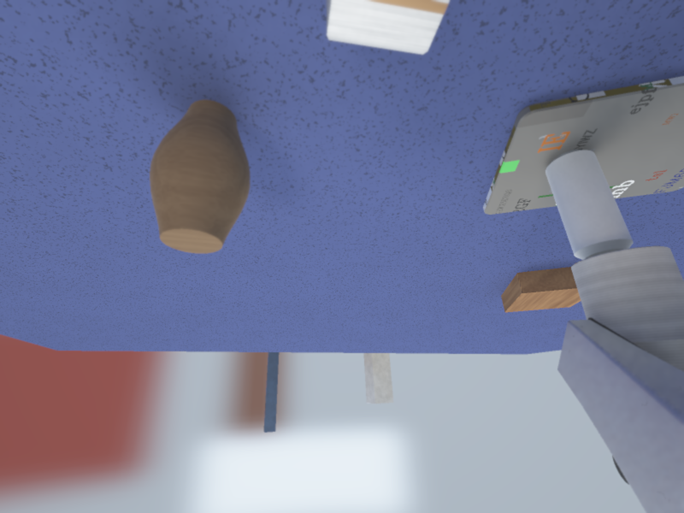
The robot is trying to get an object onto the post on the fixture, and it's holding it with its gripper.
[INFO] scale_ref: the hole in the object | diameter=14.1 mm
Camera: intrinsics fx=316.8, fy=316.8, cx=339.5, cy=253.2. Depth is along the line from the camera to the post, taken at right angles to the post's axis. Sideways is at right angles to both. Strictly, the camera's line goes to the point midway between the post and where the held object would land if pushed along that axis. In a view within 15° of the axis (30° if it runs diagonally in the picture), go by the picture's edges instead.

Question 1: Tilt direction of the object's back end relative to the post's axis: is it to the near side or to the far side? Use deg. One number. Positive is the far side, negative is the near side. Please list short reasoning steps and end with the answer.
If it were straight, the object would be seen about 75° from end-on
It's seen about 78° from end-on
Its back end leans 78 - 75 = 3° to the far side, so its leading end points to the near side
Answer: 3
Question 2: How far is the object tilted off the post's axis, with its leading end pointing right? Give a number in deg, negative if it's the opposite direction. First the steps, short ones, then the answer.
Leading end at (616, 259)
20 mm back along its center line: (643, 334)
If it were straight, that would be at (647, 334)
The difference has a component of 3.6 px left
At about 5.38 px/mm, that's 3.6 / 5.38 = 0.7 mm
Its back end leans asin(0.7 / 20) = 2° that way, so its leading end points right
Answer: 2
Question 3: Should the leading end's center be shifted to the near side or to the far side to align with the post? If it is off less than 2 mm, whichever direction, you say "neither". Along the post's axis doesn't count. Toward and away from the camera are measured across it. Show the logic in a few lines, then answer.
Leading end at (616, 259), post at (605, 255)
Gap along the axis ≈ 2.7 mm
Pushed straight on, it lands at (613, 249)
Its miss has a component of 3.9 px to the near side
Scale that way ≈ 1.04 px/mm
Offset = 3.9 / 1.04 = 3.8 mm
Answer: far side
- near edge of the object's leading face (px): (614, 250)
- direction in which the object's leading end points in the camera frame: [-0.05, -0.94, 0.33]
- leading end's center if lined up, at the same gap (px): (608, 264)
